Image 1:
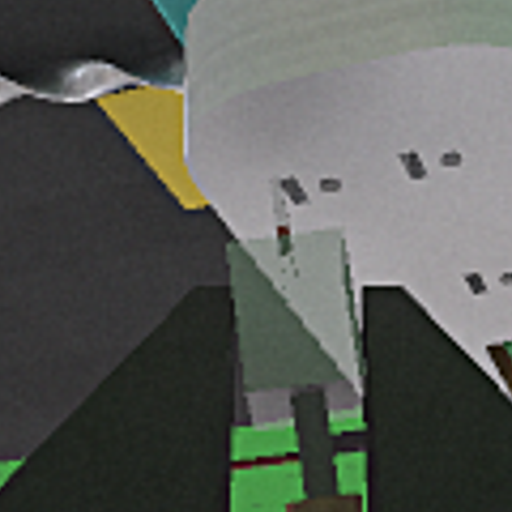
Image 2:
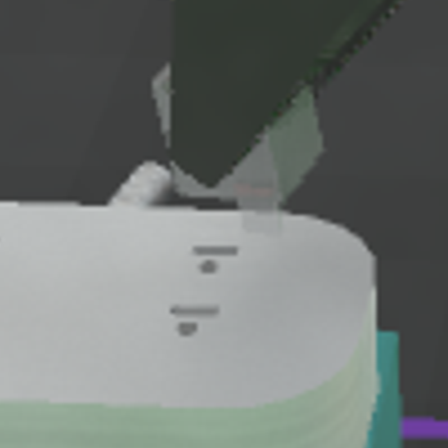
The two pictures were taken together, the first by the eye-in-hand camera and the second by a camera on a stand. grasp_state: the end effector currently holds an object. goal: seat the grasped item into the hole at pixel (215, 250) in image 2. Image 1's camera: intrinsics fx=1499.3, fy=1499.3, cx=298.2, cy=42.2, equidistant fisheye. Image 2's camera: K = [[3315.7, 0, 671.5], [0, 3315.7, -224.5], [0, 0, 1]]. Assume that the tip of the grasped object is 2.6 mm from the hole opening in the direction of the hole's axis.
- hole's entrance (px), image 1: [294, 191]
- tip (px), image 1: [276, 187]
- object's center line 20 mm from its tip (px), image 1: [306, 392]
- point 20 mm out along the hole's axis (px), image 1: [302, 380]
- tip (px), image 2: [264, 231]
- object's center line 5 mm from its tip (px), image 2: [255, 191]
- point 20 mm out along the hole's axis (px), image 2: [207, 84]
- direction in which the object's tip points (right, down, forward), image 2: [0.13, 0.89, 0.43]
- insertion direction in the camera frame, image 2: [-0.01, 0.92, 0.39]
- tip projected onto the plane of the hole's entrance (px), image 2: [265, 252]
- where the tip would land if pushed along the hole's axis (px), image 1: [275, 163]

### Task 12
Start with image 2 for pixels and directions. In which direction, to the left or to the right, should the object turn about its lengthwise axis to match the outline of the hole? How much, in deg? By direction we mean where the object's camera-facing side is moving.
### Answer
16° right

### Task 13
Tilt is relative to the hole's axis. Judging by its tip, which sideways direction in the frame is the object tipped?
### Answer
Right

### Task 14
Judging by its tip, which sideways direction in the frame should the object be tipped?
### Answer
Left

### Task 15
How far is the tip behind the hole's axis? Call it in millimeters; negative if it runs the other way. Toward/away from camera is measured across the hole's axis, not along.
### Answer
-1.1

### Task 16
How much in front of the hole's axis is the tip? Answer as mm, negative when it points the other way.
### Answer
+1.1

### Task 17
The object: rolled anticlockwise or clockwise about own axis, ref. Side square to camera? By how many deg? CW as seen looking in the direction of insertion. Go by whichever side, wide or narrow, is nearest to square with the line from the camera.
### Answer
Unclear from this view: somewhere between 67° clockwise and 17° clockwise. I'd look again from closer, or from another side.

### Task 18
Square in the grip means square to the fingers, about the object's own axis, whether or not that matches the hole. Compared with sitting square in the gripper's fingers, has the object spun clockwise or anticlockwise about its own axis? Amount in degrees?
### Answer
2° anticlockwise

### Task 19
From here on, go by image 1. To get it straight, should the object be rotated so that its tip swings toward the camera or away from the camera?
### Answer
Away from the camera

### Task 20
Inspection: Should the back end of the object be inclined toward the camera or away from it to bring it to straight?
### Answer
The back end should be inclined 7° toward the camera.

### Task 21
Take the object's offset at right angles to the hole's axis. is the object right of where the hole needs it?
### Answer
no

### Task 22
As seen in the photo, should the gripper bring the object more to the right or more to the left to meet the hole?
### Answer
It should bring it more to the right.
